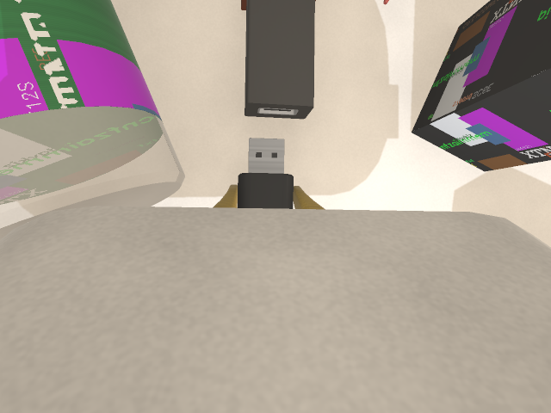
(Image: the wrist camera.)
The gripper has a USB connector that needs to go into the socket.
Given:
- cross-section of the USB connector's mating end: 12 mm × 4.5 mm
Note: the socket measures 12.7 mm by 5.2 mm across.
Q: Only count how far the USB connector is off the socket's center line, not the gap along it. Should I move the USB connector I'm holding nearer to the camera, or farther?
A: I should move it farther.
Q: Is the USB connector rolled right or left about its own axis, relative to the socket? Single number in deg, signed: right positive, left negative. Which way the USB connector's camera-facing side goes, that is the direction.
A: -2
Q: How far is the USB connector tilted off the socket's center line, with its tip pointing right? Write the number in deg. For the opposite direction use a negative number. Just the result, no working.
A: 0
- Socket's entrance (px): [277, 111]
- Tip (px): [266, 139]
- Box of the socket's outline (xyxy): [259, 108, 297, 114]
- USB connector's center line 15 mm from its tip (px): [265, 183]
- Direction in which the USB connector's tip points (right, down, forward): [0.01, -1.00, 0.03]
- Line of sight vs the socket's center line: 73 degrees
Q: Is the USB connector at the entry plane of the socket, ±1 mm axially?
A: No
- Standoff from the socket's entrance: 10.6 mm
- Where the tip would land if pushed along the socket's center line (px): [266, 109]
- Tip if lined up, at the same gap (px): [277, 141]
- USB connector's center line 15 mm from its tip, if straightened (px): [265, 183]
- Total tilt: 0 degrees
